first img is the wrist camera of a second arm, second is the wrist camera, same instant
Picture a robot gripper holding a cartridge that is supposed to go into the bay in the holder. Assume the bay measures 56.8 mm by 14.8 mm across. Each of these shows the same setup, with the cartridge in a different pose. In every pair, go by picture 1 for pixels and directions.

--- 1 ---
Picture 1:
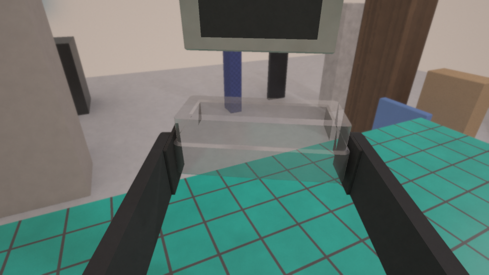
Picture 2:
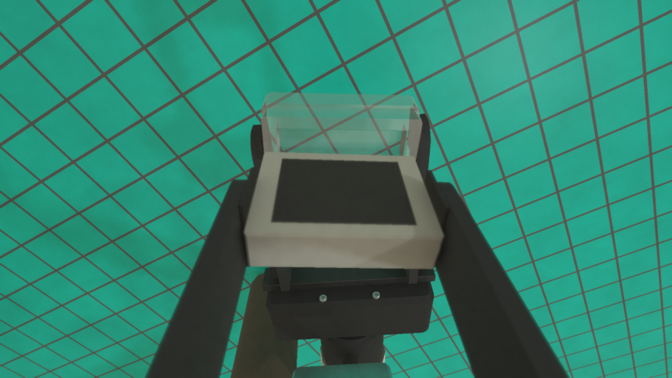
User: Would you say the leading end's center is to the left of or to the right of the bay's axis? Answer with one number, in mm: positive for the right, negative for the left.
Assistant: -2.0
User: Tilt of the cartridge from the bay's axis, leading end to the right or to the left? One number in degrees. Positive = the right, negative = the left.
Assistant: 0
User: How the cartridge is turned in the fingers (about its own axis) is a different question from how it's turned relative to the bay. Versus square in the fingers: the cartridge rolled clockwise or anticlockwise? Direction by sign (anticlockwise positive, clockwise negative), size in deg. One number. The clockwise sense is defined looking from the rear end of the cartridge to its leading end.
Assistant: -1
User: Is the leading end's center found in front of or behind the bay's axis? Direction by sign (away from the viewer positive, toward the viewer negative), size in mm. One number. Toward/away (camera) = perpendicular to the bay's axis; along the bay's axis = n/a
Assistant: 3.2
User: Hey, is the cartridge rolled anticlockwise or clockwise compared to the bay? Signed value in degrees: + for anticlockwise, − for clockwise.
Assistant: -1
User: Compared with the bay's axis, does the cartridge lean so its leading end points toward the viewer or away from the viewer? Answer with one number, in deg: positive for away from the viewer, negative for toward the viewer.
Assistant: 2
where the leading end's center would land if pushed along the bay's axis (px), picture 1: (257,106)

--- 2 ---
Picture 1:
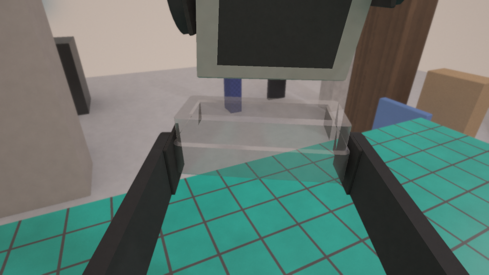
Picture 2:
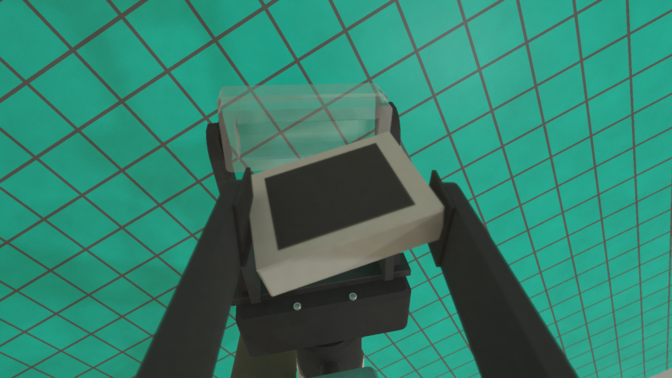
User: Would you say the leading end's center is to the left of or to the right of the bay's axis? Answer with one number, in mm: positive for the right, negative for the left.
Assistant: 2.9
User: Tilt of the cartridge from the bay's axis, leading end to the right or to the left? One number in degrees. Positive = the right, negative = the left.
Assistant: -5
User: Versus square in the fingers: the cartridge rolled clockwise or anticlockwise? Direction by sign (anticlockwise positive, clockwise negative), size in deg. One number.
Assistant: 13
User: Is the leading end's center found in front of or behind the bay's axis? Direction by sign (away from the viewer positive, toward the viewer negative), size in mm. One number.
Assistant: -3.6
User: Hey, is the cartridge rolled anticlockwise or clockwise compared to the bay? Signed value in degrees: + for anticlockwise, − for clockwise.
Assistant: 14
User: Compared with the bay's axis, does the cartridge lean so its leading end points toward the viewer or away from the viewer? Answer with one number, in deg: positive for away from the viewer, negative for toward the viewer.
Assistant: 6
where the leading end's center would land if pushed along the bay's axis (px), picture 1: (268,112)

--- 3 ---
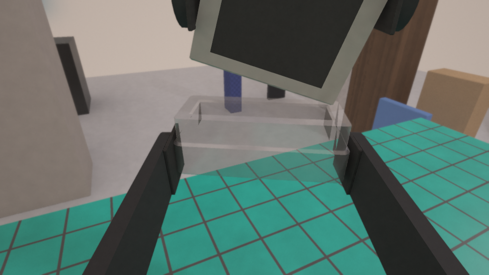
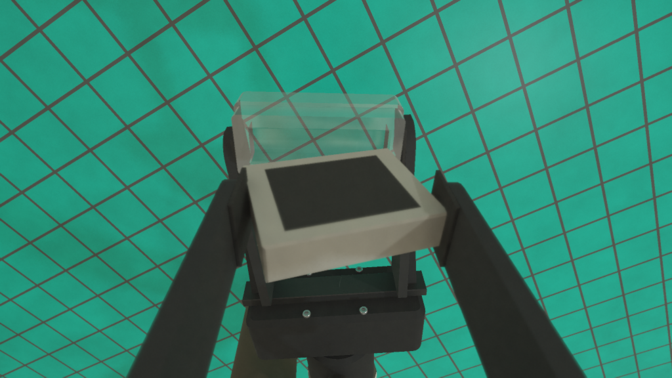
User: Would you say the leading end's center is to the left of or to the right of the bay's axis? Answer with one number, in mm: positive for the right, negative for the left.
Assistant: 0.0
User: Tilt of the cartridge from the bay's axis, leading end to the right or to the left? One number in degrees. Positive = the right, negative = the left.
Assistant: -17
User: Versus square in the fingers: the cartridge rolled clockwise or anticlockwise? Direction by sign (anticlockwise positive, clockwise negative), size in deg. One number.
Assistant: 0
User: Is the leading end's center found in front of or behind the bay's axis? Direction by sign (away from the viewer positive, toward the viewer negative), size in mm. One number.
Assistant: -3.1
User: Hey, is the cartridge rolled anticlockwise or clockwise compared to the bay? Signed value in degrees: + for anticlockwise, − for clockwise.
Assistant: 0
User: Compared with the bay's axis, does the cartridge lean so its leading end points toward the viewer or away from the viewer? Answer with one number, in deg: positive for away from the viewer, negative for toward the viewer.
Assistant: 2
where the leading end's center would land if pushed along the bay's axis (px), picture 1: (261,111)

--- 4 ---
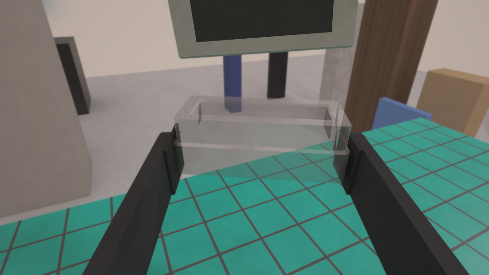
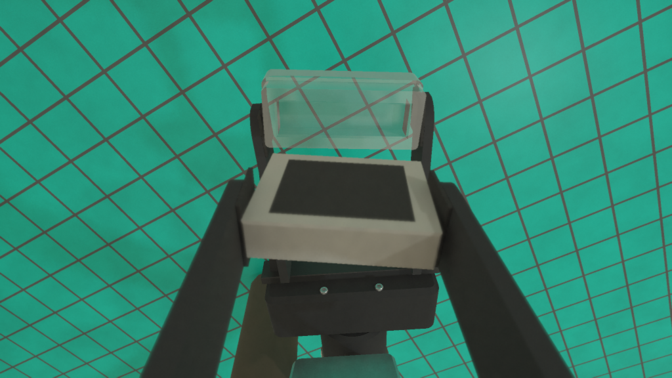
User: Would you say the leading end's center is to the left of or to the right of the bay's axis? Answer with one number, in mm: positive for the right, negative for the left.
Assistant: -0.1
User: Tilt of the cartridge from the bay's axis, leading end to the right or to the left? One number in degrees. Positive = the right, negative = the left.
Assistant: 5
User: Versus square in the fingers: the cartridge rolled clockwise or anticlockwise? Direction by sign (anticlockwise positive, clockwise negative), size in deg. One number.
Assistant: 0
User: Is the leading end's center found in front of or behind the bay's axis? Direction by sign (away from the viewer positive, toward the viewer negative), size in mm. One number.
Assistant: -10.9
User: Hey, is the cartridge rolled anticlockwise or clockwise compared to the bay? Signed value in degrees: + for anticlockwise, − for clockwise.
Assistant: 0
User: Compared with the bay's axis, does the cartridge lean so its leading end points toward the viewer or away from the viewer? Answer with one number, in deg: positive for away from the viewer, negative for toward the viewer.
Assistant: 0
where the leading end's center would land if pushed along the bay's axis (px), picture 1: (260,119)
